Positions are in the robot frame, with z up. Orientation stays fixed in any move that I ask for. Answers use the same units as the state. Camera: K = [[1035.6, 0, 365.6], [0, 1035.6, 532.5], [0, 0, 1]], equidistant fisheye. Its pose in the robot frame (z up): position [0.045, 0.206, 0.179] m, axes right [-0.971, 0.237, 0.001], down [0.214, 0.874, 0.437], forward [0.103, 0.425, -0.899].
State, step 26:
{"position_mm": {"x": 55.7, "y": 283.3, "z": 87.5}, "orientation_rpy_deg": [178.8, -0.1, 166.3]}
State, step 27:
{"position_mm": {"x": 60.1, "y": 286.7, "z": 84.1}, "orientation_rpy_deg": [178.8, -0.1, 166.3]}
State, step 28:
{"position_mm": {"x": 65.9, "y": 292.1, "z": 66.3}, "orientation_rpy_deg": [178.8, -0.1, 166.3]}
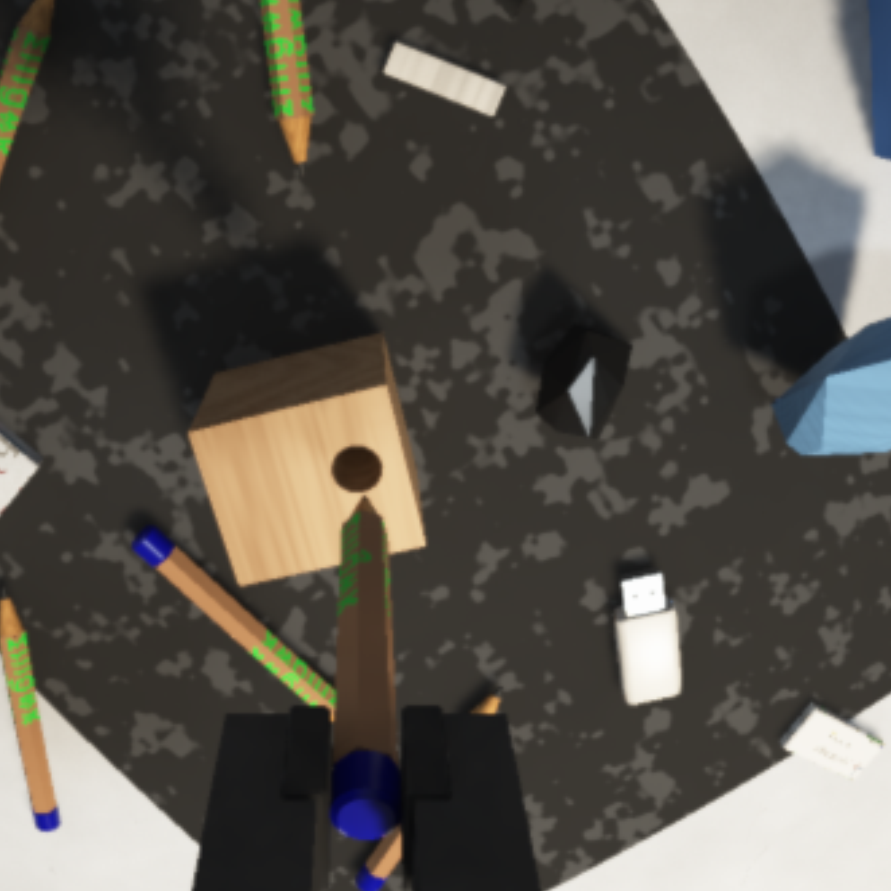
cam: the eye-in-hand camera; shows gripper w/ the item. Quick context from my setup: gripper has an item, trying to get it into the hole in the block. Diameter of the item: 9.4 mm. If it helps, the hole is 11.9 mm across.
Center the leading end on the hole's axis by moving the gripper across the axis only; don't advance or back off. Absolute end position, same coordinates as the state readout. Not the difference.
{"x": 68.4, "y": 295.0, "z": 66.3}
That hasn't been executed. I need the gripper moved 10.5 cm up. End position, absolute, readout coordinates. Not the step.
{"x": 65.9, "y": 292.1, "z": 171.3}
